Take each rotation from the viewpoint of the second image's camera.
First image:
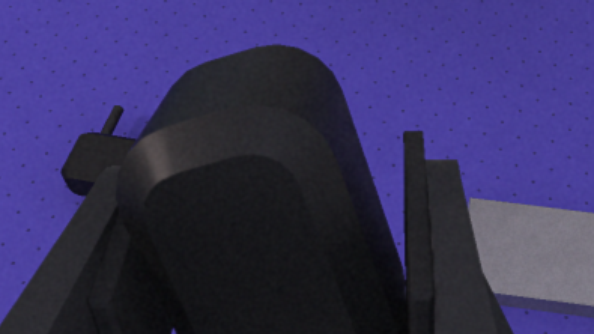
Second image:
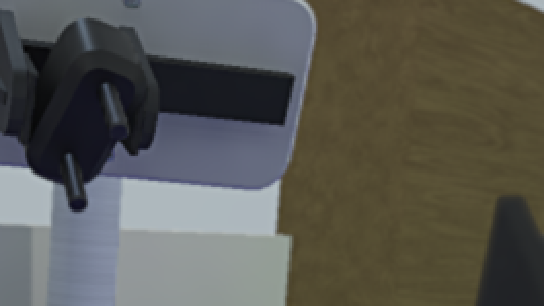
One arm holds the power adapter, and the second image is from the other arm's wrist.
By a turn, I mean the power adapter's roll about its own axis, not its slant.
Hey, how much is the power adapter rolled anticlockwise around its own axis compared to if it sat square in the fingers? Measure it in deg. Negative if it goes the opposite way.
-15.6
